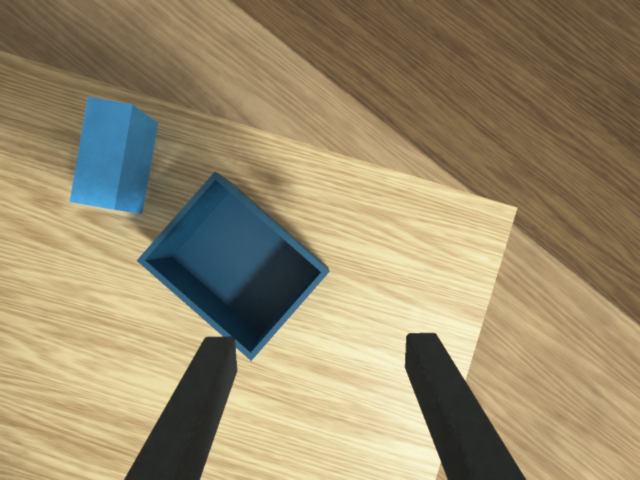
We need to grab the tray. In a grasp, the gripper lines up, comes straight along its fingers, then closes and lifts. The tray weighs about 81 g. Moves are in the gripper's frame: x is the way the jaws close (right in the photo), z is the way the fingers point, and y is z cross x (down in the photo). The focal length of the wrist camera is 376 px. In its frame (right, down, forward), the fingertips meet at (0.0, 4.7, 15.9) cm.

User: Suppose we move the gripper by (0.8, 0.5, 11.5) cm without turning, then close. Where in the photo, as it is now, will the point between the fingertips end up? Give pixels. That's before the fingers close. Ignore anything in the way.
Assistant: (329, 270)

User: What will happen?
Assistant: It's held firmly, and lifts cleanly.

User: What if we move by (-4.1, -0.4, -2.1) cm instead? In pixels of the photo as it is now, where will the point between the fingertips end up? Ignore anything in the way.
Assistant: (209, 373)

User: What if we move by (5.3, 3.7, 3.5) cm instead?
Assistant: (418, 376)

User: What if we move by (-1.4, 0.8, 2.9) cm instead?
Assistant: (292, 335)

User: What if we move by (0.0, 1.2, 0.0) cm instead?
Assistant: (321, 376)

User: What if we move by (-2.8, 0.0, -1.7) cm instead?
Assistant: (248, 378)

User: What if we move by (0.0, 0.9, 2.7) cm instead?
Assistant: (320, 338)

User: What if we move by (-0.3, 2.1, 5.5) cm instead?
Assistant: (315, 332)

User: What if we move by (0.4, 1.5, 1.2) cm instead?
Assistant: (330, 366)
